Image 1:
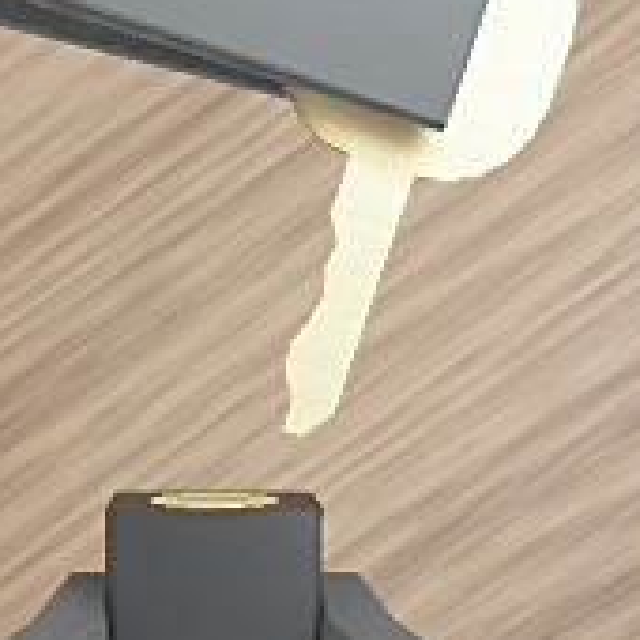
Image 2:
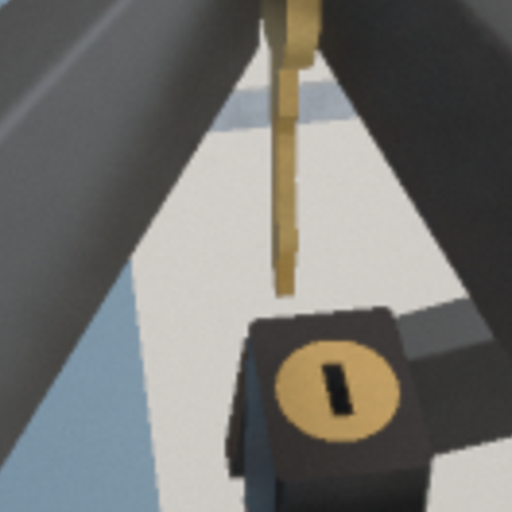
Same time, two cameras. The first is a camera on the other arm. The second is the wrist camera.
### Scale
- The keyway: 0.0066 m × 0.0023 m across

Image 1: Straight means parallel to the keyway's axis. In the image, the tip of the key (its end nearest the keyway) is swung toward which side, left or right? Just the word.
left
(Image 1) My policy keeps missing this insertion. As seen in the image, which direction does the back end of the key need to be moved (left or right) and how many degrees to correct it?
Left, 18 degrees
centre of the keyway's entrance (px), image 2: (337, 389)
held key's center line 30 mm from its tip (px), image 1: (394, 127)
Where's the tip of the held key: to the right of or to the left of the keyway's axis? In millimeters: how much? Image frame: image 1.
right, 7 mm
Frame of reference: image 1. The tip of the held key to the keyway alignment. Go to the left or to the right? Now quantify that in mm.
left, 7 mm
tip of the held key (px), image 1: (292, 431)
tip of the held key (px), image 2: (284, 292)
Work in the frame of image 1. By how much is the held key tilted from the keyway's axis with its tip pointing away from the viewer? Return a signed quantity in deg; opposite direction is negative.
1
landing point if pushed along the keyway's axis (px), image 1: (292, 495)
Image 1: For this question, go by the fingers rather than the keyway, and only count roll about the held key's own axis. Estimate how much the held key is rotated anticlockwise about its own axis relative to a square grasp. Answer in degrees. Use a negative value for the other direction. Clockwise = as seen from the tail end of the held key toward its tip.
8
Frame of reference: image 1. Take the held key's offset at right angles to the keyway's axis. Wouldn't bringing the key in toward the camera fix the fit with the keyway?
Yes
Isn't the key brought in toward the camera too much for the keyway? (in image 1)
No
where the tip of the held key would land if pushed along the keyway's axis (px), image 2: (282, 333)
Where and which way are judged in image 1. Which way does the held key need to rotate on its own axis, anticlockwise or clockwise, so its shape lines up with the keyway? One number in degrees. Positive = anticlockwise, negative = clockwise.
2
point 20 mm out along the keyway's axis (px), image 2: (347, 248)
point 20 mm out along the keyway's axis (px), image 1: (214, 285)
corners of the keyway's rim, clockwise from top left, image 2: (320, 364), (342, 361), (354, 415), (332, 418)
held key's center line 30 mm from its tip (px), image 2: (284, 14)
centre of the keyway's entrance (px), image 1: (214, 500)
